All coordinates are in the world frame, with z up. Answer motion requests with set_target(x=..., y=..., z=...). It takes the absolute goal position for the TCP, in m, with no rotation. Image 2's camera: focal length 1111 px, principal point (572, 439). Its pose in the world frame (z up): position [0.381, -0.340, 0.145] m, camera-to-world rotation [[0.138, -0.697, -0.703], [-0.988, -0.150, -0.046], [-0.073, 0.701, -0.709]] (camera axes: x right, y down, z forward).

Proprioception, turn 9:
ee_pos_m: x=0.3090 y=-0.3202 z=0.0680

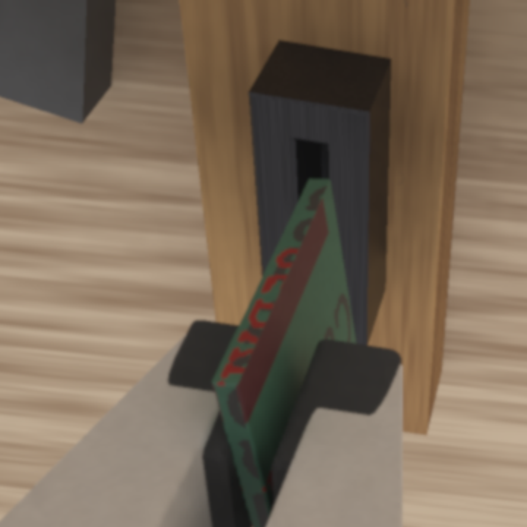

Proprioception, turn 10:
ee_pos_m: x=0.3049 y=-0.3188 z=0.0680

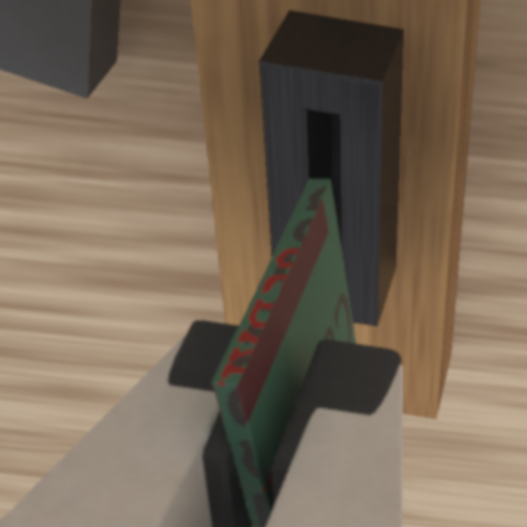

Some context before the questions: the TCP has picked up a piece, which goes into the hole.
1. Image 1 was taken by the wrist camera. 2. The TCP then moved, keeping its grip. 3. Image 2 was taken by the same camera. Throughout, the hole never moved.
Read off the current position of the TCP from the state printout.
x=0.3049 y=-0.3188 z=0.0680
